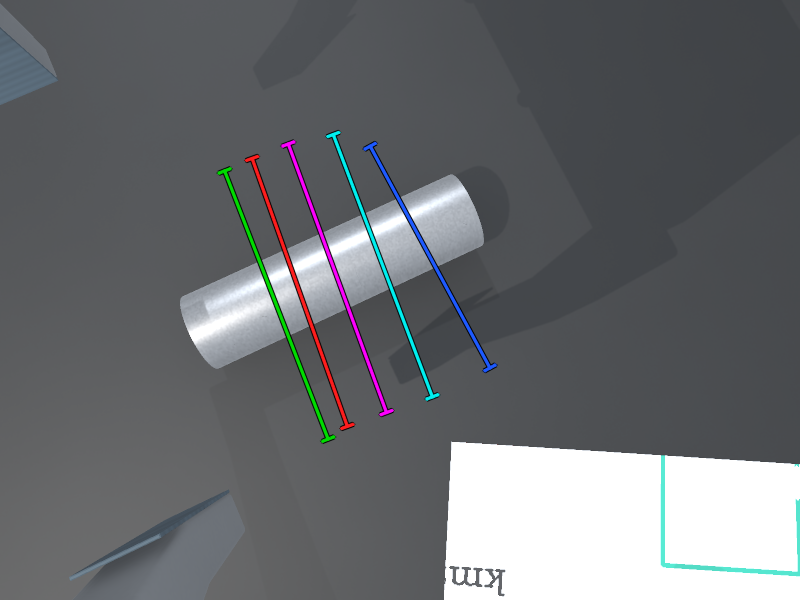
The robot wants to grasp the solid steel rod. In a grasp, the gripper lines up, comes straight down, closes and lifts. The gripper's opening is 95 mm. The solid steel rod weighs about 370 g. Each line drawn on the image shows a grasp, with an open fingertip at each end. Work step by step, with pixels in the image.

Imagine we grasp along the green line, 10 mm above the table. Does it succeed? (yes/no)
Open fingertips: (224, 170) and (328, 439)
Way in: clear.
The fingers overlap it by 15 mm from their tips.
Width at the pads: 25 mm
Once gripped, the pads press on it head-on.
Weight: about 370 g
Center of mass: (335, 270), 22 mm horizontally from the middle of where it's gripped
The pads can hold that.
Answer: yes
